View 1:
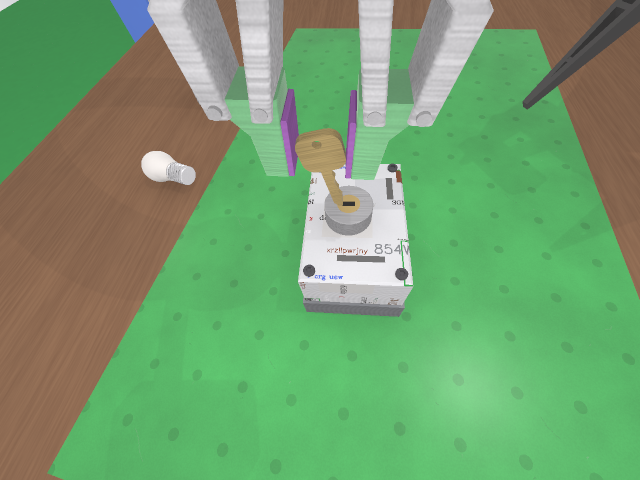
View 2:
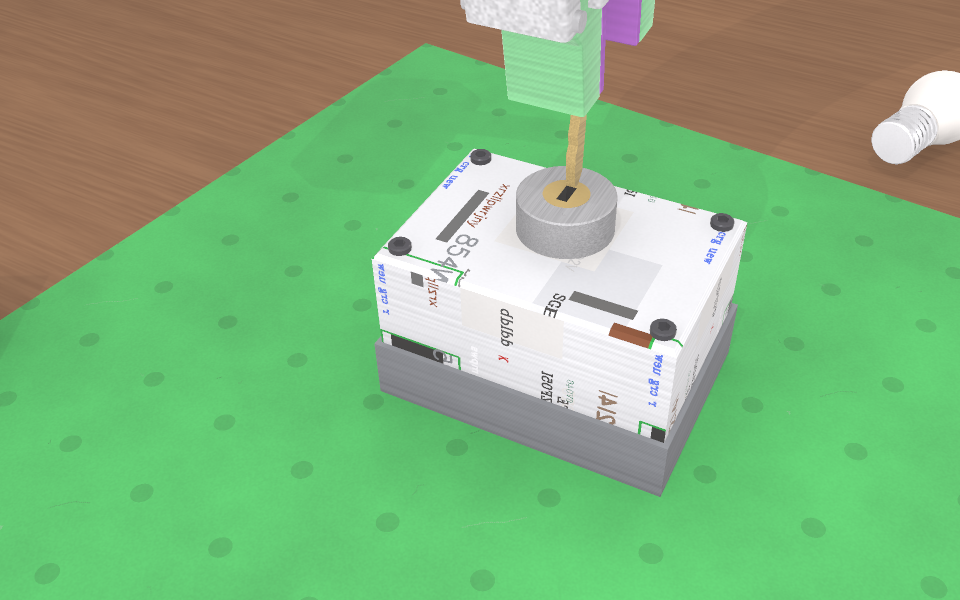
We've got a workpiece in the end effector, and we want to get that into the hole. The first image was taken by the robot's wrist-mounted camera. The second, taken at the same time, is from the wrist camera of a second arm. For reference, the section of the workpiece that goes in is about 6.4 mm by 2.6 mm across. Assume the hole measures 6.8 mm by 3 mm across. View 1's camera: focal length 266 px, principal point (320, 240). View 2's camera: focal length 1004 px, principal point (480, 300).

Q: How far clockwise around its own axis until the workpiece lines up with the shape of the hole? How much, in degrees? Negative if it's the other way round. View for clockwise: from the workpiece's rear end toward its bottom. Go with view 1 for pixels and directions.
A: 0

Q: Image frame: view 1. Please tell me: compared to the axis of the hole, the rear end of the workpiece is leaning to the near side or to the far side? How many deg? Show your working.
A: Bottom at (341, 203)
30 mm back along its center line: (326, 164)
If it were straight, that would be at (340, 160)
The difference has a component of 2.4 px to the near side
At about 1.62 px/mm, that's 2.4 / 1.62 = 1.5 mm
Its rear end leans asin(1.5 / 30) = 3° that way, so its bottom points to the far side
So: near side, 3°

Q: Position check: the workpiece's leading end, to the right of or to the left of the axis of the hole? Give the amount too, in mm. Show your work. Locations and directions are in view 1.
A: Bottom at (341, 203), hole at (348, 203)
Gap along the axis ≈ 0.4 mm
Pushed straight in, it lands at (341, 203)
Its miss has a component of 7.2 px left
Scale that way ≈ 1.87 px/mm
Offset = 7.2 / 1.87 = 3.9 mm
So: left, 3.9 mm

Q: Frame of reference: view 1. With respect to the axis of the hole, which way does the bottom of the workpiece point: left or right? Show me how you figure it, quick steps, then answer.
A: Bottom at (341, 203)
30 mm back along its center line: (326, 164)
If it were straight, that would be at (340, 160)
The difference has a component of 14.5 px left
At about 2.27 px/mm, that's 14.5 / 2.27 = 6.4 mm
Its rear end leans asin(6.4 / 30) = 12° that way, so its bottom points right
So: right
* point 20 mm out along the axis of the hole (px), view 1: (349, 177)
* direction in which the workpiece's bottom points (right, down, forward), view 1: [0.29, 0.46, 0.84]
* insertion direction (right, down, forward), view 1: [0.08, 0.51, 0.86]
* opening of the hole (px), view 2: (566, 193)
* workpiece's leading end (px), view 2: (571, 184)
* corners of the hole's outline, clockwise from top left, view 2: (566, 185), (577, 188), (566, 202), (555, 199)
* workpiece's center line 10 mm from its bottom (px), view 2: (574, 148)
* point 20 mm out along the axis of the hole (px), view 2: (569, 127)
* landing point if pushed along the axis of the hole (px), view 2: (571, 185)
